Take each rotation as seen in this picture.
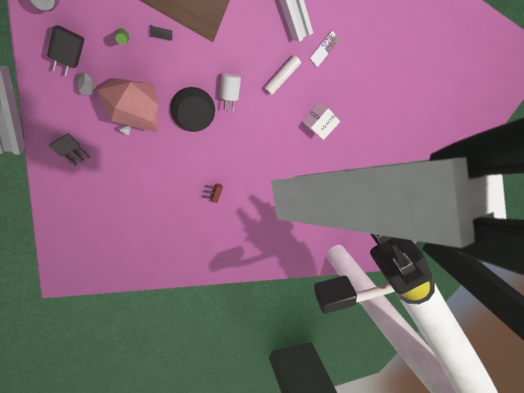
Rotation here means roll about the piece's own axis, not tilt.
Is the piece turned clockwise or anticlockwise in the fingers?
Anticlockwise
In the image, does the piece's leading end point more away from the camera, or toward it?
Away
